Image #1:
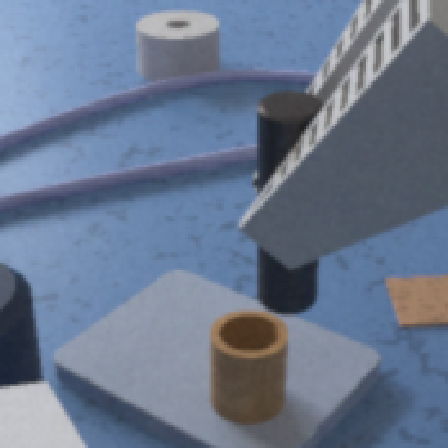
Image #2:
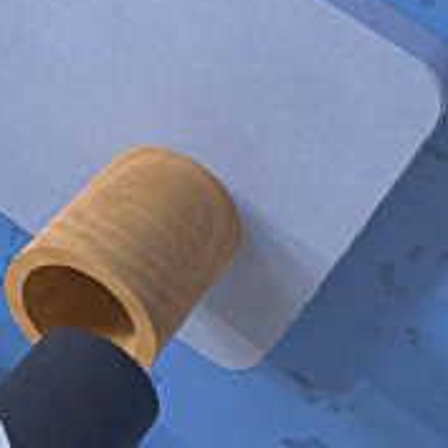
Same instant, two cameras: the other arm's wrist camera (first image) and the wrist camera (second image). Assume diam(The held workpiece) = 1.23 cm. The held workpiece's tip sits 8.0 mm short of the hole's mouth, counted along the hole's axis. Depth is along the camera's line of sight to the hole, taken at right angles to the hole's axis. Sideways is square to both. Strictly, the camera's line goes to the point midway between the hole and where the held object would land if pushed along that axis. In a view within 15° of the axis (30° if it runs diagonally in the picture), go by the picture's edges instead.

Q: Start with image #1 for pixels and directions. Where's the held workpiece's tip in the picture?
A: x=287, y=298

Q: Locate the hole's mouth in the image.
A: x=249, y=332

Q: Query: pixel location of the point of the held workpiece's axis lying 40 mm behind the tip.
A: x=290, y=125

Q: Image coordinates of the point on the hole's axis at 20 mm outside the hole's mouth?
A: x=251, y=252

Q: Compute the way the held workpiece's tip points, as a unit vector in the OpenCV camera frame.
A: [0.06, 0.86, 0.51]

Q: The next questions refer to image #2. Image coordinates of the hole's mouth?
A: x=77, y=318

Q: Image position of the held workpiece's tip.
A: x=100, y=376

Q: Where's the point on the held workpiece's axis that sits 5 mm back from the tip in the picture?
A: x=69, y=415

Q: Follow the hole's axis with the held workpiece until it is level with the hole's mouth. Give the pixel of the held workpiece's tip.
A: x=145, y=321

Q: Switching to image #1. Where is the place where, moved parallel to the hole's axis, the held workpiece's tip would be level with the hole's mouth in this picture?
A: x=285, y=329

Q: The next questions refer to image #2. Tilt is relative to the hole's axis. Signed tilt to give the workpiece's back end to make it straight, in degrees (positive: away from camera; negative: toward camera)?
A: -2°

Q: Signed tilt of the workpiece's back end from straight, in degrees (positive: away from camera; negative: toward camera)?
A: +2°

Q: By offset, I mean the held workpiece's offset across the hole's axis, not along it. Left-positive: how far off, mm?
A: -5 mm

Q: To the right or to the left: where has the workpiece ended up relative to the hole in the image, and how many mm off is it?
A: To the right, 5 mm

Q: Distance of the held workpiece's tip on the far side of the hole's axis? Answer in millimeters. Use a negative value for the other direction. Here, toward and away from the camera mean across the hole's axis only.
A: -6

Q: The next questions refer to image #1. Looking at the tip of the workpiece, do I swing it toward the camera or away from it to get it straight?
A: Toward

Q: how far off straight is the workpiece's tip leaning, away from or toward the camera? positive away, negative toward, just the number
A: +2°
